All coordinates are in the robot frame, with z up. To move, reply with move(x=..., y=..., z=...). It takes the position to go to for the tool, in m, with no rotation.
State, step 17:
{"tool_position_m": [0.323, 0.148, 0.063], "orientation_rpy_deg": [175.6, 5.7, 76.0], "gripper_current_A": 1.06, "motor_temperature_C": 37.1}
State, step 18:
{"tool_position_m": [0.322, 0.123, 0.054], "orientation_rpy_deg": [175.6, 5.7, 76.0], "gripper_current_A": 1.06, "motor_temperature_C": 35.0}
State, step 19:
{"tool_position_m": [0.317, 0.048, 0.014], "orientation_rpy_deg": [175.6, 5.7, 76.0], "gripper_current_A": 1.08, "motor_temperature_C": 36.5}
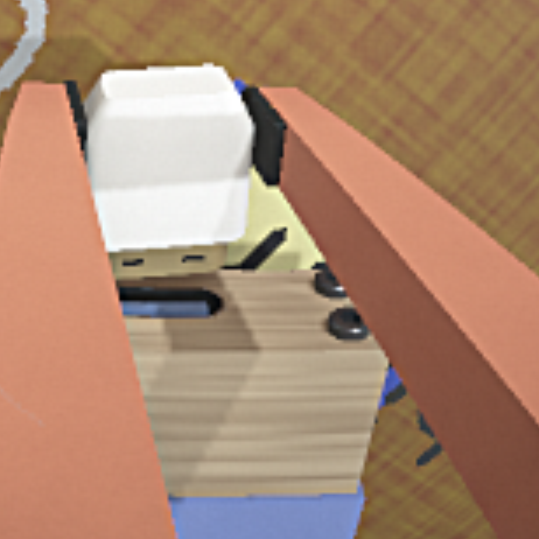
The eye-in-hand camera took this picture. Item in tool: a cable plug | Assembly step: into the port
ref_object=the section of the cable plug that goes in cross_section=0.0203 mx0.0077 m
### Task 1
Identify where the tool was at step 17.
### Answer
[0.323, 0.148, 0.063]

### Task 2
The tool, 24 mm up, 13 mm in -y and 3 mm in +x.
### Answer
move(x=0.320, y=0.035, z=0.038)
